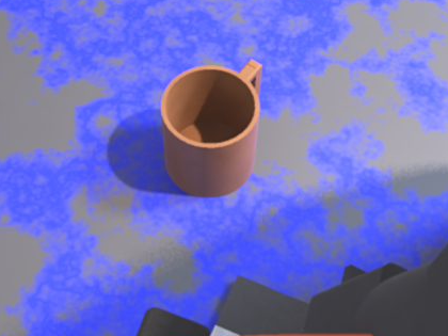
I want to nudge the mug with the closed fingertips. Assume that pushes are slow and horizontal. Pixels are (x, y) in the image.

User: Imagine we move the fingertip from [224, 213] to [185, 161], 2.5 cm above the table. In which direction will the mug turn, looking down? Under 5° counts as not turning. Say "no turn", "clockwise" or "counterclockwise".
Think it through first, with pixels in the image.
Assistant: In the image, it goes mostly up.
The center of mass is at [214, 132]. Projected to the push's height, it's at [214, 138].
The push's line passes left of the center of mass.
Pushing up, left of the center of mass, turns it clockwise.
Answer: clockwise
